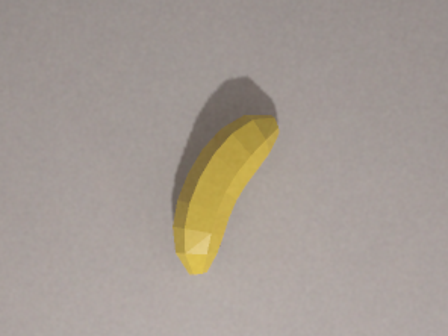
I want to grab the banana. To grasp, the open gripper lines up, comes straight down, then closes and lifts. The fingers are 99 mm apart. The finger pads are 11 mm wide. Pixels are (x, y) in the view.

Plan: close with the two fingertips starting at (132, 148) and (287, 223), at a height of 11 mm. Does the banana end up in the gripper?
Yes
